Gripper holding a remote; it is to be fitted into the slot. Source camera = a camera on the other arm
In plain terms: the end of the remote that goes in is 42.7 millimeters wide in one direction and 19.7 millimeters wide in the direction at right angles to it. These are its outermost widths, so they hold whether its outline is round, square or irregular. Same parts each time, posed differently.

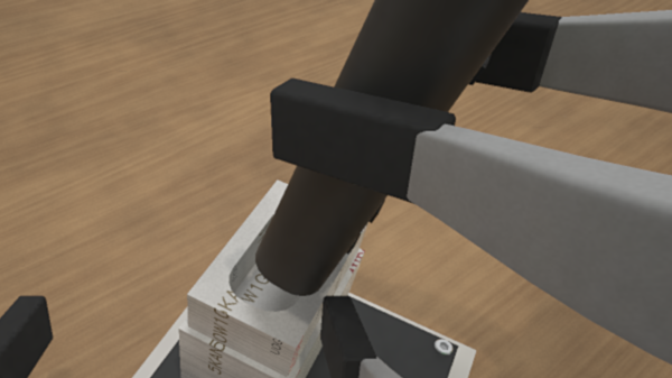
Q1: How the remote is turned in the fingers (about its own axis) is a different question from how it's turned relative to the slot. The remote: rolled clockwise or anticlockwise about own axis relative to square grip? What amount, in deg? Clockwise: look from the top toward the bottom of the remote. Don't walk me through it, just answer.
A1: Anticlockwise, 13°

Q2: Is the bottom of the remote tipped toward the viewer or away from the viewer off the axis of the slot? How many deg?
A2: Away, 3°

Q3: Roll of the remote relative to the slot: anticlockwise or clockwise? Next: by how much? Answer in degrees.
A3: Anticlockwise, 2°

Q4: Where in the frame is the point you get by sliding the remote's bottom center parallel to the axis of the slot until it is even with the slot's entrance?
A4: x=302, y=260

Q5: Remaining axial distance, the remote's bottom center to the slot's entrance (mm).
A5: 10.5 mm

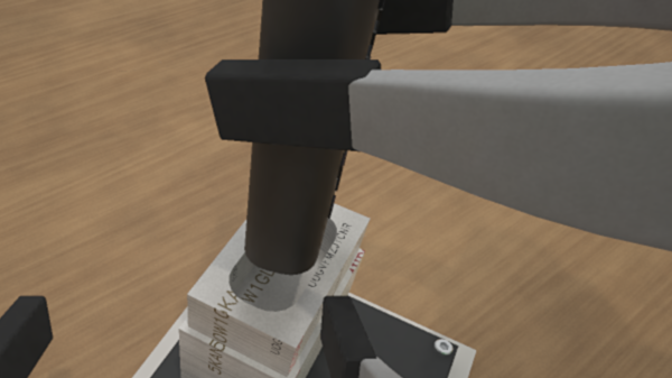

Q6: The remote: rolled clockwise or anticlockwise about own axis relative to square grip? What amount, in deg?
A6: Anticlockwise, 13°

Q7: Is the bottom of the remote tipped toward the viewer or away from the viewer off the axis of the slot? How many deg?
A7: Toward, 1°

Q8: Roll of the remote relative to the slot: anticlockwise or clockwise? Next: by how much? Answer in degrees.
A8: Anticlockwise, 13°

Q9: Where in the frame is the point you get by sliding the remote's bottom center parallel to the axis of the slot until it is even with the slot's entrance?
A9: x=285, y=247

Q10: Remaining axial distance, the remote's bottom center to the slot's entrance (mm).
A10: 11.5 mm

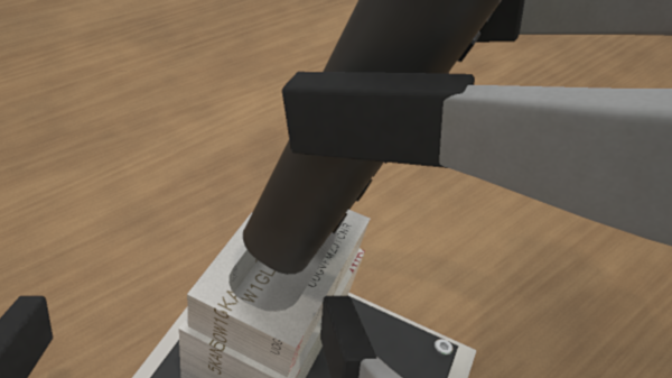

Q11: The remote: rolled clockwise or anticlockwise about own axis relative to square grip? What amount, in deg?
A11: 0°

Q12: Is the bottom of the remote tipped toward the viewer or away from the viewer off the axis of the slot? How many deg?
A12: Away, 2°

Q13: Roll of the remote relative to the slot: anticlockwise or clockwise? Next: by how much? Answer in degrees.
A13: 0°

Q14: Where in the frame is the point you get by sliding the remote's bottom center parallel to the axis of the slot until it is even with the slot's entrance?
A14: x=290, y=246

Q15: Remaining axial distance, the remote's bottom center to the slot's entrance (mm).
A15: 11.4 mm

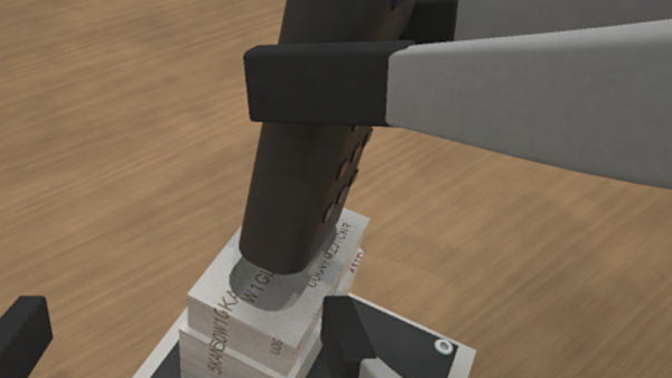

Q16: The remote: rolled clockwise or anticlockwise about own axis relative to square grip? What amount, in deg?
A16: 0°

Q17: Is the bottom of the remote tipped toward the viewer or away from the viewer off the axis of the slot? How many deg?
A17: Toward, 11°

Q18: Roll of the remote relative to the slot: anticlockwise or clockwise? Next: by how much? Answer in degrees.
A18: Anticlockwise, 1°

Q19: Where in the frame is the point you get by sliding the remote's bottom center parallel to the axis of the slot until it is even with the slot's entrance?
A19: x=288, y=248

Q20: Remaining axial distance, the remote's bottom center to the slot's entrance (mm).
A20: 7.2 mm

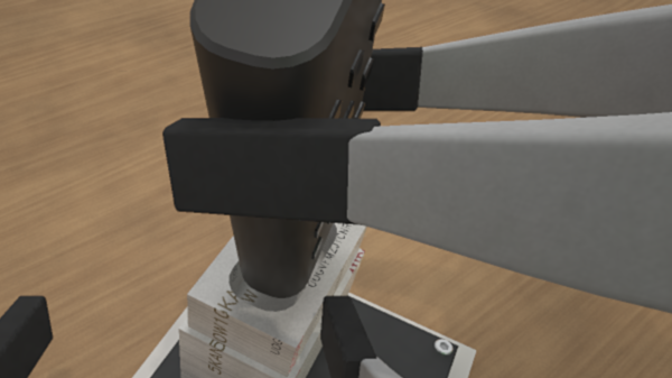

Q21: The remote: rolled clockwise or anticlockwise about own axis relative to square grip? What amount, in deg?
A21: Clockwise, 1°

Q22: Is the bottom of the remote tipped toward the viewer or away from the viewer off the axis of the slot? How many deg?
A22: Away, 18°

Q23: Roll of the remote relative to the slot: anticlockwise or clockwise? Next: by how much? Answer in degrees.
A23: Anticlockwise, 5°

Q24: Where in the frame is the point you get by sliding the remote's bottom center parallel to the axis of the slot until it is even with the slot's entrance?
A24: x=289, y=249

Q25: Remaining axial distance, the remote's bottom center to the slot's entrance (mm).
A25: 7.9 mm

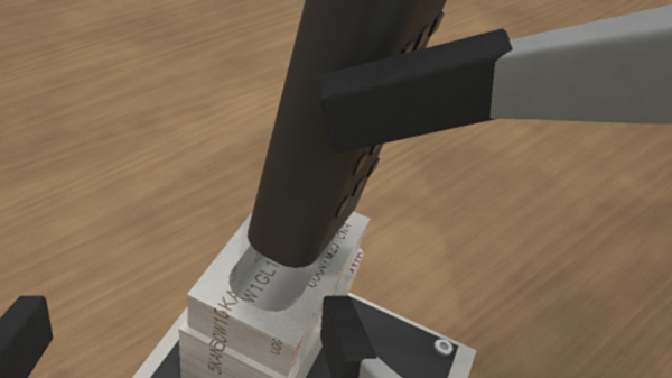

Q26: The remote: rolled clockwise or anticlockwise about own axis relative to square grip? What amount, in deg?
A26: Clockwise, 30°

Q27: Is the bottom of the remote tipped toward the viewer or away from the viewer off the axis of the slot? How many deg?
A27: Toward, 5°

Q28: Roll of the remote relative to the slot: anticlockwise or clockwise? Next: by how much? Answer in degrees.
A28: Clockwise, 3°

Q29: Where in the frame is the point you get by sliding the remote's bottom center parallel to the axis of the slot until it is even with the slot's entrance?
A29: x=296, y=252

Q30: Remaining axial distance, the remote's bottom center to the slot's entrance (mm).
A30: 13.7 mm

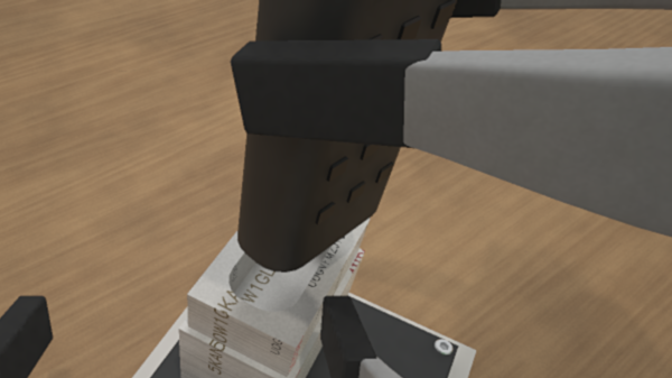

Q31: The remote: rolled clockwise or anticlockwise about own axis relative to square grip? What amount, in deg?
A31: Clockwise, 18°

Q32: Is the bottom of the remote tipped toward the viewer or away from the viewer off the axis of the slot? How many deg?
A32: 0°

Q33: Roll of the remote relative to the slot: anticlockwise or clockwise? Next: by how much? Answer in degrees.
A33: Clockwise, 18°

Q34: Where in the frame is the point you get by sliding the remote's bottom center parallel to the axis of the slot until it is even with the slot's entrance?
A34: x=297, y=269

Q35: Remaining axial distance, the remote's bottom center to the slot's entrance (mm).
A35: 19.8 mm

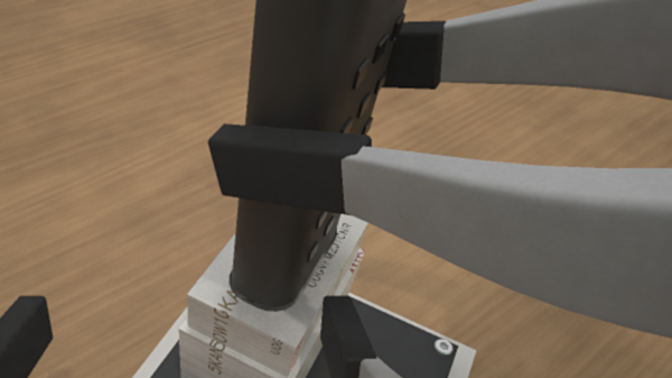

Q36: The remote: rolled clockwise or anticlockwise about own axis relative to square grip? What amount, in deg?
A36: 0°

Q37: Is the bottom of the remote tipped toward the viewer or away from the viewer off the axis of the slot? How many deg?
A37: 0°

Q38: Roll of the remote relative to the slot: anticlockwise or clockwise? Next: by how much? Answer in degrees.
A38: 0°

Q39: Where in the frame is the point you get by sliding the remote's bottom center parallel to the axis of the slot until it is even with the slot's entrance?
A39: x=285, y=253

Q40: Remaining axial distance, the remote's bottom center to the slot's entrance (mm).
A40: 0.1 mm
